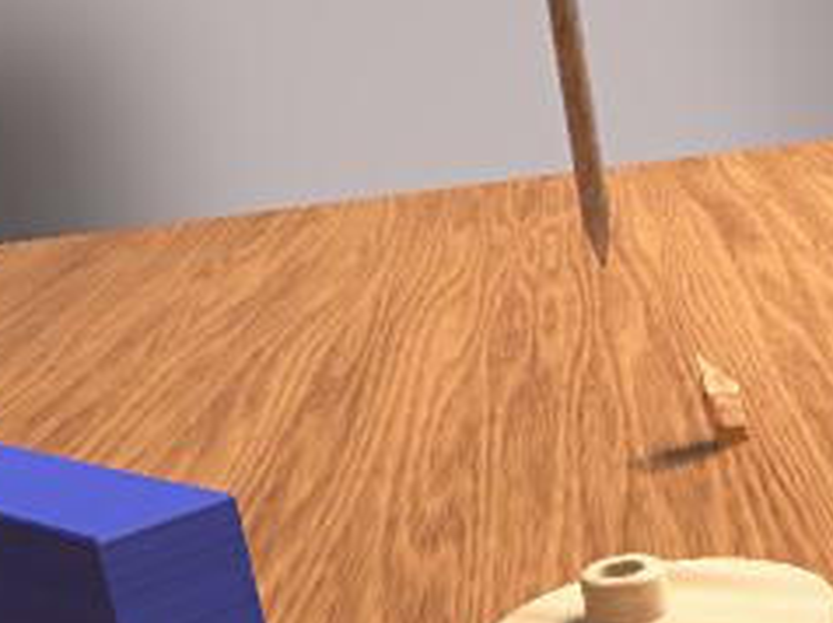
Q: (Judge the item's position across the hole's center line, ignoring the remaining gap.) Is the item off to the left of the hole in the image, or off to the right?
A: It's off to the right.

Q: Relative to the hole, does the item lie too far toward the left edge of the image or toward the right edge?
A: It lies too far toward the right edge.

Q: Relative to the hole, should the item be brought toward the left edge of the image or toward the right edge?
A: It should be brought toward the left edge.

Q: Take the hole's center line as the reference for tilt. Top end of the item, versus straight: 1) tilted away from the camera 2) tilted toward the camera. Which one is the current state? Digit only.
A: 2

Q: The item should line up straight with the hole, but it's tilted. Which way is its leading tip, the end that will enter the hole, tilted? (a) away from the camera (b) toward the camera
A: a

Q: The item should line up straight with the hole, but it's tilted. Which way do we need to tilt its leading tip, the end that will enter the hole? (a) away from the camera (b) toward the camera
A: b

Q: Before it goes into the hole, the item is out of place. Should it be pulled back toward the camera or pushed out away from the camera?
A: Pulled back
